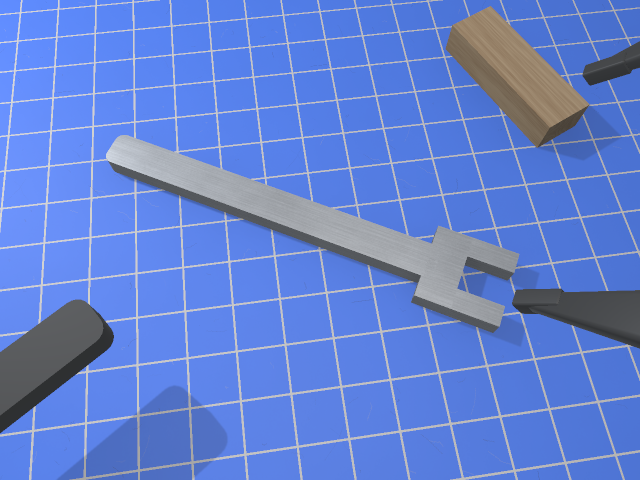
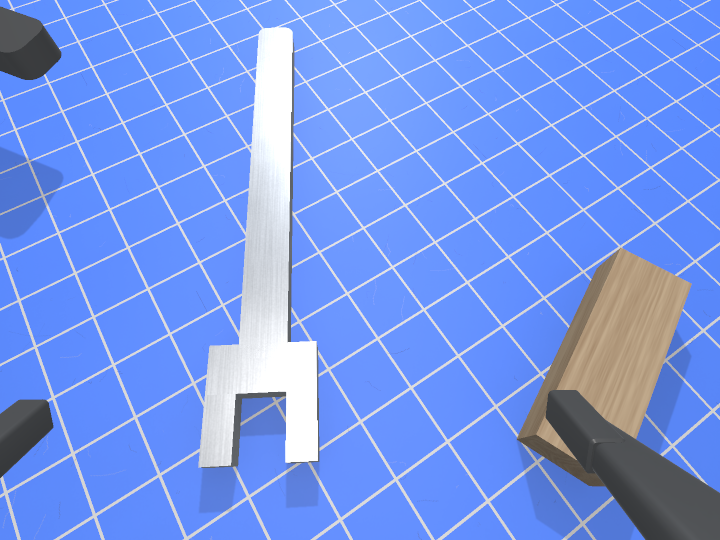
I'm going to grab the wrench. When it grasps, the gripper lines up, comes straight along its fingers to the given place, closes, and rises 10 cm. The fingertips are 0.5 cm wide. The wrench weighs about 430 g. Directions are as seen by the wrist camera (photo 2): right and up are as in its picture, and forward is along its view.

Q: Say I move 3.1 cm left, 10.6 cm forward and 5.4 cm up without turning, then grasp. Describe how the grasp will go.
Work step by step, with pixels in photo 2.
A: Open fingertips: (145, 220) and (384, 219)
Their height above the table: 0.6 cm
Way in: clear.
The fingers overlap it by 0.8 cm from their tips.
Width at the pads: 1.9 cm
Once gripped, the pads press on it head-on.
Weight: about 430 g
Center of mass: (270, 220)
The pads can hold that.
Answer: It's held firmly, and lifts cleanly.
